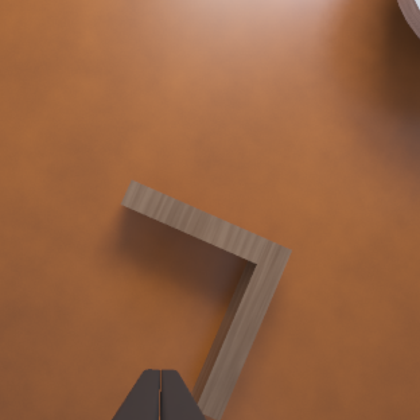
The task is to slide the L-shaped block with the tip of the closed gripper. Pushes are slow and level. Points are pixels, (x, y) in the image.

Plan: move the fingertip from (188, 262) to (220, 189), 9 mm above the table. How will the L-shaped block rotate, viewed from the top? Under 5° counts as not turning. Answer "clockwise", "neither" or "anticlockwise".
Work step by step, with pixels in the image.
In the image, it goes mostly up.
The center of mass is at (218, 277).
The push's line passes left of the center of mass.
Pushing up, left of the center of mass, turns it clockwise.
Answer: clockwise
